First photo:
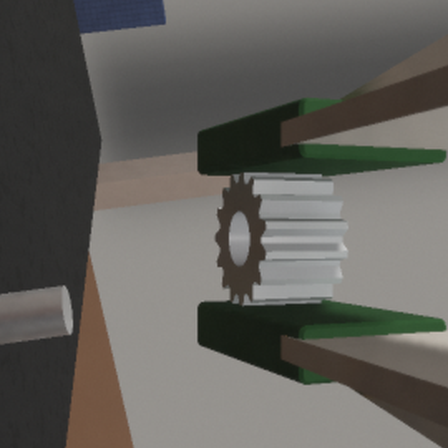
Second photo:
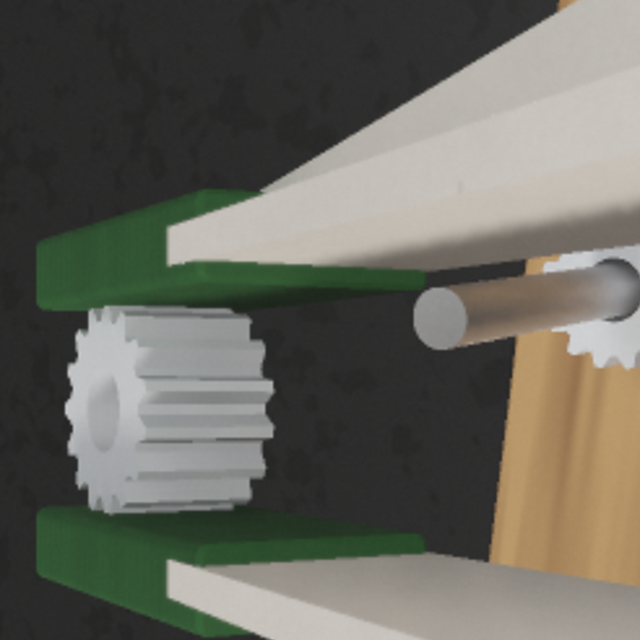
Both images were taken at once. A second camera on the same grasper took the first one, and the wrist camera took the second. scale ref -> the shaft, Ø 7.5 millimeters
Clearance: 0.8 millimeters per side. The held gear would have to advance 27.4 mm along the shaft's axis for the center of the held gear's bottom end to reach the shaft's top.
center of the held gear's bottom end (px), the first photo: (239, 238)
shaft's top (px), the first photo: (67, 310)
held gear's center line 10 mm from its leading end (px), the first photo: (293, 238)
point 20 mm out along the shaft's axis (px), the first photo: (199, 291)
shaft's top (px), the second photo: (439, 318)
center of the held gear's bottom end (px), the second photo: (224, 408)
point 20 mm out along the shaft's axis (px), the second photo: (335, 335)
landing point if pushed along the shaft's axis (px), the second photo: (372, 378)
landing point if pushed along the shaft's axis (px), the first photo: (72, 261)

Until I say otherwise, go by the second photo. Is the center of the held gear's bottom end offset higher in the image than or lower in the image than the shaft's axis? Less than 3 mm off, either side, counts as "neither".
lower

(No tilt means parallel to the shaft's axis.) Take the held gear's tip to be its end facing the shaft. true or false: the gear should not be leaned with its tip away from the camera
false

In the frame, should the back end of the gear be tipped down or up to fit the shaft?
down

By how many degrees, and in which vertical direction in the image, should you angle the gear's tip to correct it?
10° up

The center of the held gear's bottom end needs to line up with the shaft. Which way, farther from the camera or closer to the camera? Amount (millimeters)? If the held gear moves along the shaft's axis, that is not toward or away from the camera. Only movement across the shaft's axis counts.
closer, 11 mm

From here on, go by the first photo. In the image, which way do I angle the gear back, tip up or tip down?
Tip down

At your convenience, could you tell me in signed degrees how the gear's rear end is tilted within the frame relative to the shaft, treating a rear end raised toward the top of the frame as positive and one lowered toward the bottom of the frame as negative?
-6°
